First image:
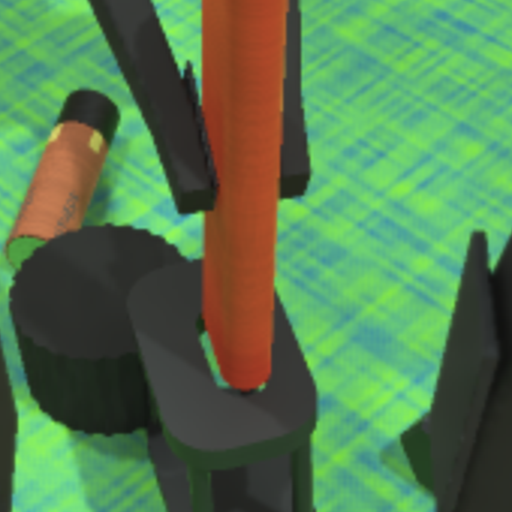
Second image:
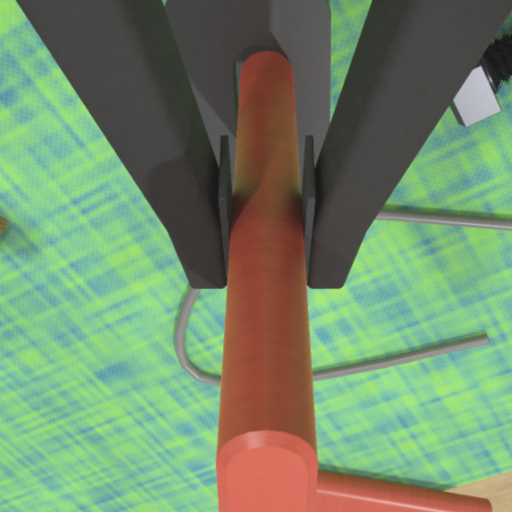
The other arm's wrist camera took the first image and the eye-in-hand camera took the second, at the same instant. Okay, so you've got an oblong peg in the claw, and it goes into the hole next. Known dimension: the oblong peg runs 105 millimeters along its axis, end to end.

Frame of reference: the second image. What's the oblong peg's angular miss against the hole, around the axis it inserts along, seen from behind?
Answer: 2 degrees clockwise

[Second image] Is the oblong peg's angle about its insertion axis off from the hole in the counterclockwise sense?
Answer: No.

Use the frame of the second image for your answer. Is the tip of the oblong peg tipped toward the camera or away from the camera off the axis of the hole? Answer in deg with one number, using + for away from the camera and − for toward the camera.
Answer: 1
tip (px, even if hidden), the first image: [236, 347]
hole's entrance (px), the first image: [231, 349]
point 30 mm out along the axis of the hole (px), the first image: [225, 256]
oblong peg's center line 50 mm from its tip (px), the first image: [239, 181]
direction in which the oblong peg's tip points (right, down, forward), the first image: [-0.01, 0.61, 0.79]
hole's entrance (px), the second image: [262, 107]
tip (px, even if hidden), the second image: [266, 108]
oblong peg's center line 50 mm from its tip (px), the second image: [266, 239]
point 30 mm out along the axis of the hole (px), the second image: [252, 177]
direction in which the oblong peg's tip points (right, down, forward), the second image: [0.00, -0.61, 0.79]
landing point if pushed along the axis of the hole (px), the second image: [267, 108]
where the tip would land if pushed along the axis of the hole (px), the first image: [236, 348]
